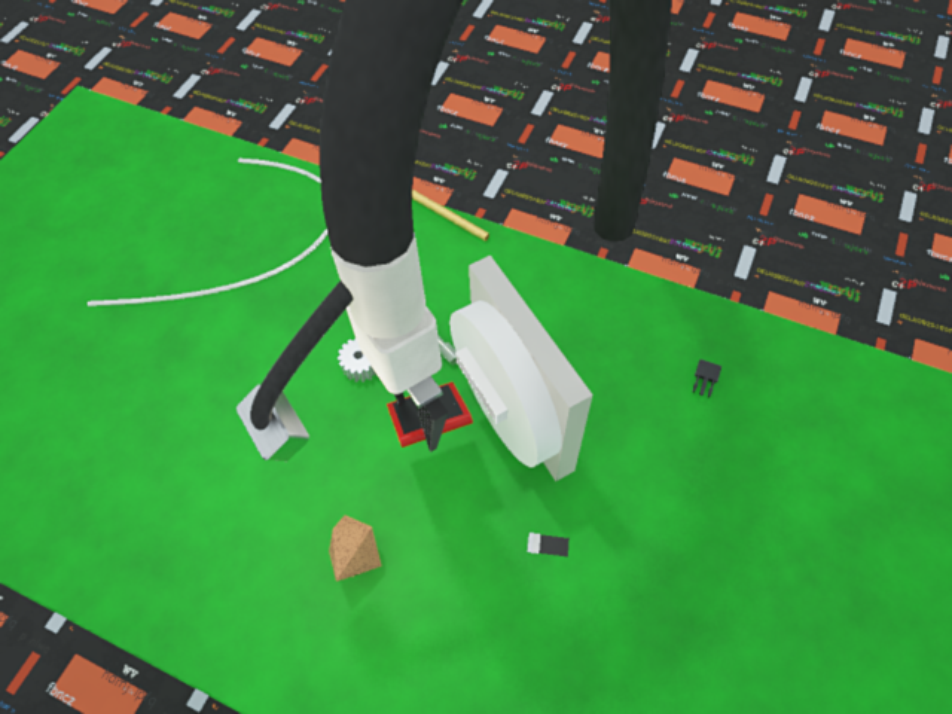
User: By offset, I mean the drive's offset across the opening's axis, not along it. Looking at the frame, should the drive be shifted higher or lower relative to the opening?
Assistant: Higher

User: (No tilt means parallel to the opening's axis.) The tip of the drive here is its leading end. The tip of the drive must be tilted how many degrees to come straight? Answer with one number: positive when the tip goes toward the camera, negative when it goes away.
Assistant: -4.2°

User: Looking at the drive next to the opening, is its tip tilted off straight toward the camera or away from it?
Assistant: Its tip is tilted off toward the camera.

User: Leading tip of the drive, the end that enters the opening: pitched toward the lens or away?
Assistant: Toward the lens

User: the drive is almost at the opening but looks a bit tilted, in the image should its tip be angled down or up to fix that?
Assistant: its tip should be angled up.

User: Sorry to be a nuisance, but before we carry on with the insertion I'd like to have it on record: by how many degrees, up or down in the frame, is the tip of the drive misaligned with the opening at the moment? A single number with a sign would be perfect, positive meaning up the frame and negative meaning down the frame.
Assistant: -8.5°

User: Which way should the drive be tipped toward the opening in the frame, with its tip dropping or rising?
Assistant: rising
